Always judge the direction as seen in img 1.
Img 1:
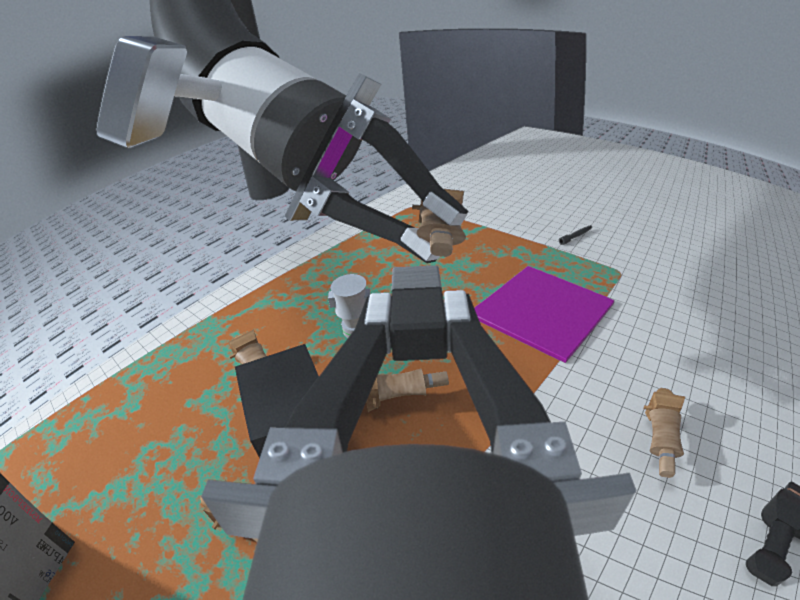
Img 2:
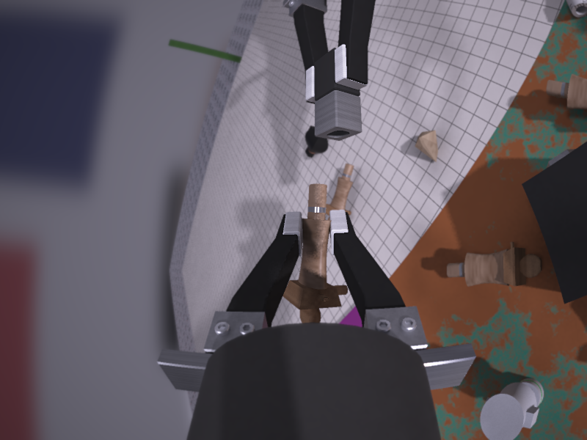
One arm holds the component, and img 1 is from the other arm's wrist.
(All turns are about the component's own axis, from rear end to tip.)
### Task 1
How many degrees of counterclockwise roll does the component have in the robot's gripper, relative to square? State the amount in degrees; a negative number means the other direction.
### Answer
+26

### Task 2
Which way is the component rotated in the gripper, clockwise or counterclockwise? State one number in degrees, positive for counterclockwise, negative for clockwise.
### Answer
+26
